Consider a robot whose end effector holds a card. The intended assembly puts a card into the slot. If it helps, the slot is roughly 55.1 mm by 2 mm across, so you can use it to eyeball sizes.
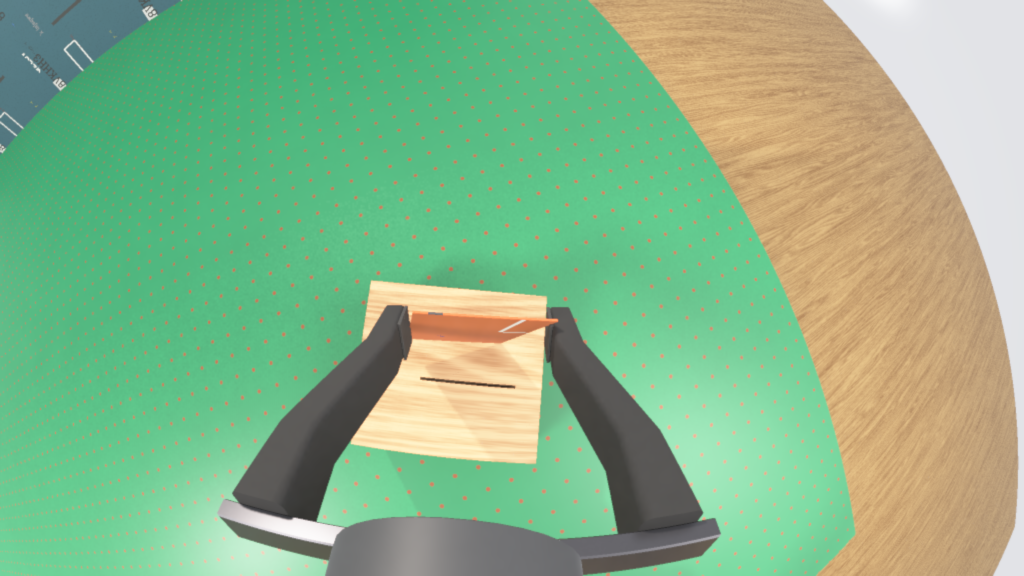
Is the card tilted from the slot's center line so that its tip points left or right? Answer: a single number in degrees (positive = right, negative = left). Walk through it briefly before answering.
Tip at (454, 340)
50 mm back along its center line: (470, 329)
If it were straight, that would be at (448, 325)
The difference has a component of 22.4 px right
At about 2.24 px/mm, that's 22.4 / 2.24 = 10.0 mm
Its rear end leans asin(10.0 / 50) = 12° that way, so its tip points left
Final answer: -12
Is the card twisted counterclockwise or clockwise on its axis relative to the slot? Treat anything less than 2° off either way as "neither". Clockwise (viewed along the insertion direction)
Counterclockwise
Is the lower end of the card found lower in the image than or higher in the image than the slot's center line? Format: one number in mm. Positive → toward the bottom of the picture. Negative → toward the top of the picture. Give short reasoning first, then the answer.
Tip at (454, 340), slot at (467, 383)
Gap along the axis ≈ 5.5 mm
Pushed straight in, it lands at (455, 341)
Its miss has a component of 41.0 px toward the top of the picture
Scale that way ≈ 1.72 px/mm
Offset = 41.0 / 1.72 = 23.8 mm
Final answer: -23.8
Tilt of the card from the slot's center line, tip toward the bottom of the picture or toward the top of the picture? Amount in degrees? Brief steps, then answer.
Tip at (454, 340)
50 mm back along its center line: (470, 329)
If it were straight, that would be at (448, 325)
The difference has a component of 3.3 px toward the bottom of the picture
At about 2.21 px/mm, that's 3.3 / 2.21 = 1.5 mm
Its rear end leans asin(1.5 / 50) = 2° that way, so its tip points toward the top of the picture
Final answer: Up, 2°
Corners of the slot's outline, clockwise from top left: (420, 376), (514, 385), (514, 388), (420, 380)
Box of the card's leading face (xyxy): [409, 337, 498, 343]
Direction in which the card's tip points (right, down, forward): [-0.26, 0.24, 0.94]
